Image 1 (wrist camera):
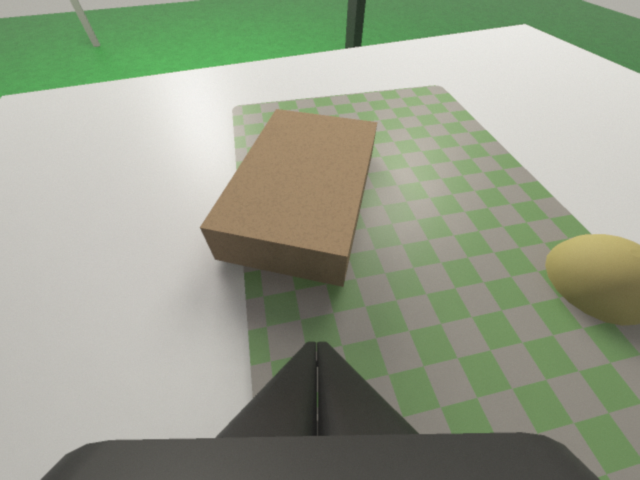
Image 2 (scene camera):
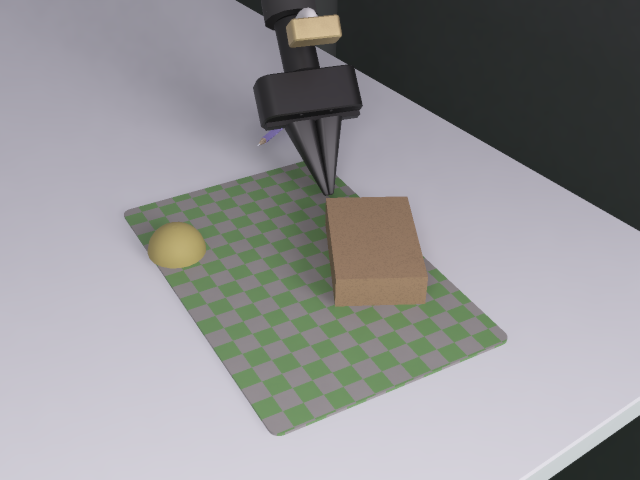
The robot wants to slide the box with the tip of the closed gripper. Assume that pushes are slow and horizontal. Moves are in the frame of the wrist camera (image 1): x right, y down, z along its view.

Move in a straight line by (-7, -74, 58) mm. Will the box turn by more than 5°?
No.

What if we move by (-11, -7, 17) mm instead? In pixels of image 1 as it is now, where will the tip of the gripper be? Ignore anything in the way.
(297, 321)

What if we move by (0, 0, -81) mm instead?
(312, 461)
